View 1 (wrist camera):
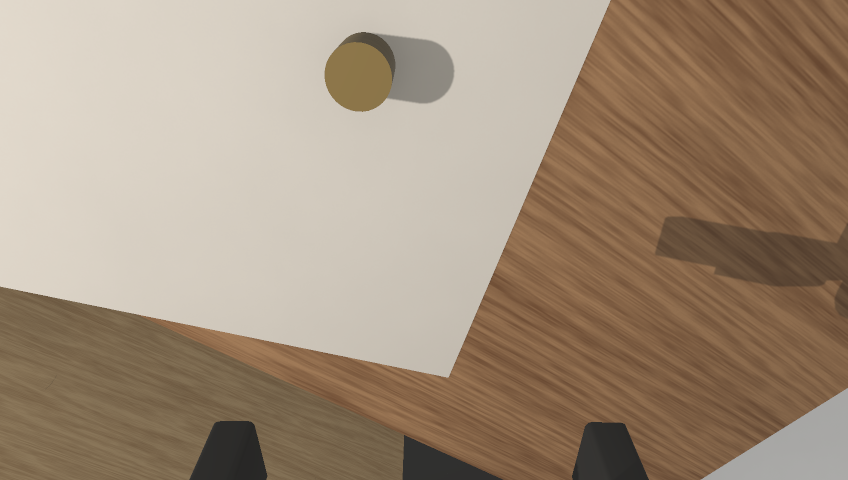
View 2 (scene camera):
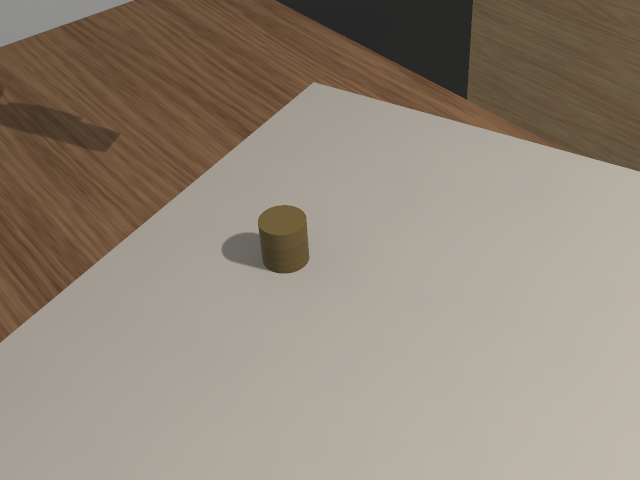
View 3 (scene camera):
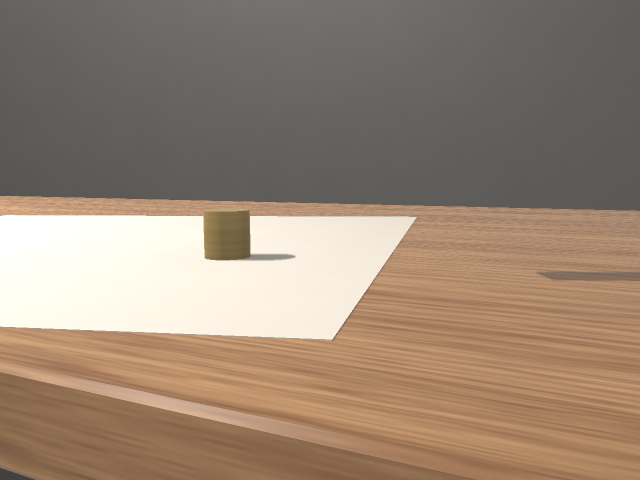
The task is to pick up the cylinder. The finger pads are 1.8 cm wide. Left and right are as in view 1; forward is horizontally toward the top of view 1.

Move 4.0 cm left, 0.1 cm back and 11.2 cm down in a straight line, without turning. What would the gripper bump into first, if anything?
Nothing
